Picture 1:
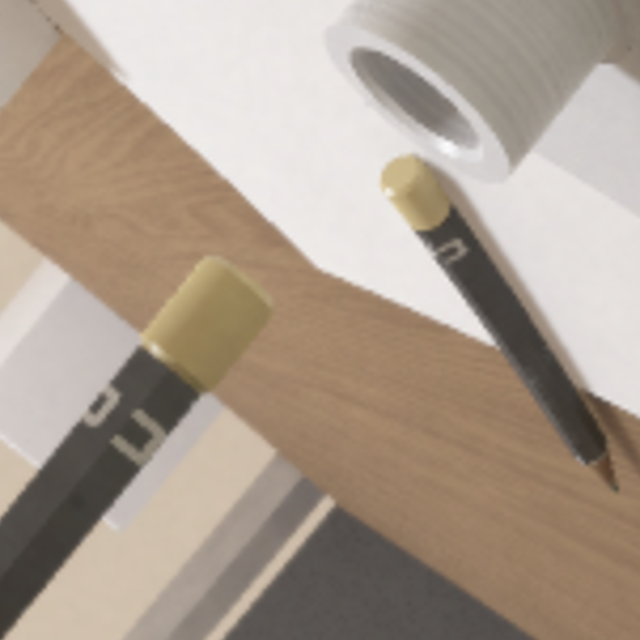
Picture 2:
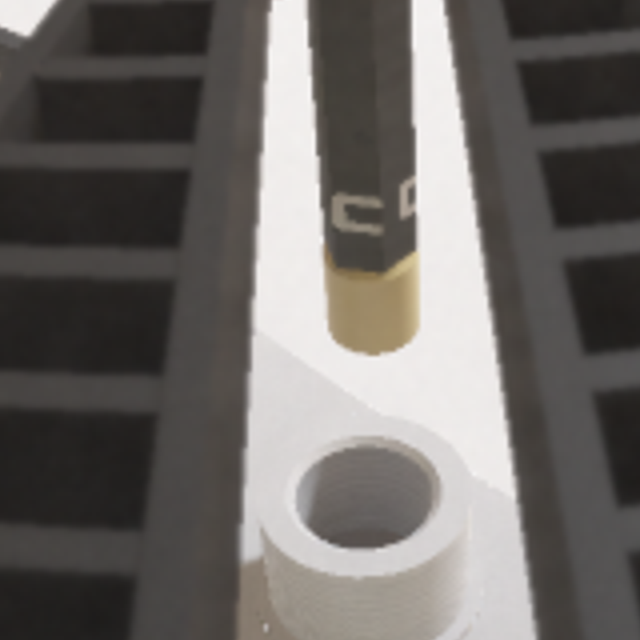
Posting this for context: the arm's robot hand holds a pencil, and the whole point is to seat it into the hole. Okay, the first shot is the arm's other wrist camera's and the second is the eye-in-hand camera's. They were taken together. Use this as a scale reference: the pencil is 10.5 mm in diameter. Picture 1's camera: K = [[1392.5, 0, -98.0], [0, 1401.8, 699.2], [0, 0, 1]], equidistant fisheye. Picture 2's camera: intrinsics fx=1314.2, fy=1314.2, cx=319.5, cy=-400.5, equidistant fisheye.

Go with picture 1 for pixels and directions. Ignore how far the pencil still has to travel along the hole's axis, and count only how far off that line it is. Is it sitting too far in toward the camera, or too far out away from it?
Too far out away from it
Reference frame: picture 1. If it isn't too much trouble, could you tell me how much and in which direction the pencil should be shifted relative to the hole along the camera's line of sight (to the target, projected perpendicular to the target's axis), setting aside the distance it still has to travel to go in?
2.1 mm toward the camera
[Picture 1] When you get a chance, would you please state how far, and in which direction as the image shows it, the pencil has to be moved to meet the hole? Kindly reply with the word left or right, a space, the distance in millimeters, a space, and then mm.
right 2.7 mm
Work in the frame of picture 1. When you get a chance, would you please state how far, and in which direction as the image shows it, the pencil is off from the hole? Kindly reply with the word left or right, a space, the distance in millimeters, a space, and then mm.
left 2.7 mm
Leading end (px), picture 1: (244, 279)
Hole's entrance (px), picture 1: (416, 105)
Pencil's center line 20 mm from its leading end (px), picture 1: (138, 411)
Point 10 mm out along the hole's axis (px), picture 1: (366, 167)
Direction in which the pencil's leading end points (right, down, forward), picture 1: [0.61, -0.75, -0.25]
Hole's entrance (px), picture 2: (363, 492)
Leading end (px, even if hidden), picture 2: (374, 328)
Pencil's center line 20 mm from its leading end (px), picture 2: (368, 202)
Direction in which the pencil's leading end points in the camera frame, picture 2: [0.05, 0.96, 0.26]
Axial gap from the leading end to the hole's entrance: 2.95 cm
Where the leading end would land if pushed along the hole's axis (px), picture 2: (380, 476)
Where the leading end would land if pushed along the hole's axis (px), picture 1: (395, 94)
